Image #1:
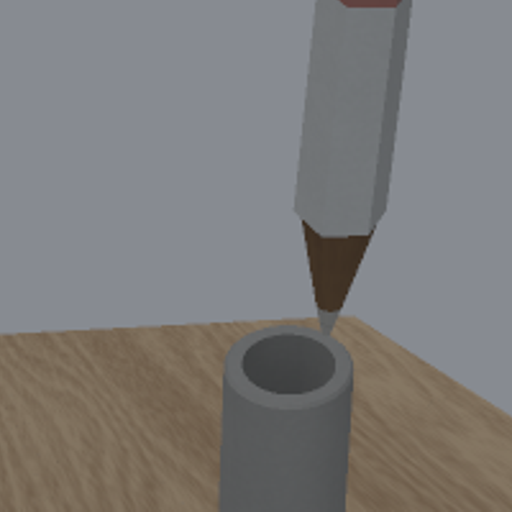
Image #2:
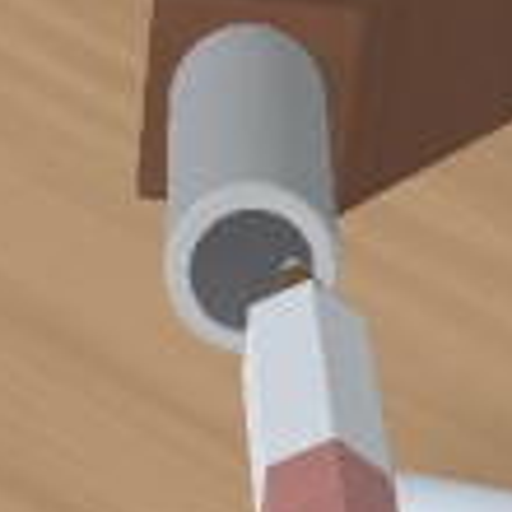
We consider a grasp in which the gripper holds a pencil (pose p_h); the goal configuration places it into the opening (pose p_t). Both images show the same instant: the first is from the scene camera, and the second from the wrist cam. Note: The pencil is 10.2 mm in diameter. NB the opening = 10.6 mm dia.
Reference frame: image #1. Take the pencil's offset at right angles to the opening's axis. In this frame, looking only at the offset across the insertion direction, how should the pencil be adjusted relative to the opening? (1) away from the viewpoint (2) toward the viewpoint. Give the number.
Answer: 1
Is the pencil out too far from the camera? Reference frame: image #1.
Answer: No
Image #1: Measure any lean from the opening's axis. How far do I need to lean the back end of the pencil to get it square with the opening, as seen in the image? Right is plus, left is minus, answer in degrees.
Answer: -3°
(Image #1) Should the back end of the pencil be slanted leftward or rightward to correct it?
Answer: It should be slanted leftward.
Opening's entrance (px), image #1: [289, 364]
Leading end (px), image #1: [325, 333]
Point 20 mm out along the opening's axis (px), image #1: [296, 221]
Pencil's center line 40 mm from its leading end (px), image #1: [359, 38]
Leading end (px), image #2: [292, 264]
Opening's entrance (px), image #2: [252, 272]
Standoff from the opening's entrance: 6.5 mm
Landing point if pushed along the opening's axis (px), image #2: [290, 233]
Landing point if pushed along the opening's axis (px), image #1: [323, 378]
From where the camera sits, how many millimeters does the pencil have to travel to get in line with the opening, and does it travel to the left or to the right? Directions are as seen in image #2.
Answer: 3.4 mm, to the left
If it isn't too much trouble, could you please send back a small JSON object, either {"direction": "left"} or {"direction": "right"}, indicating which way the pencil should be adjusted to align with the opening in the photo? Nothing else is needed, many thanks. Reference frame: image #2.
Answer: {"direction": "left"}
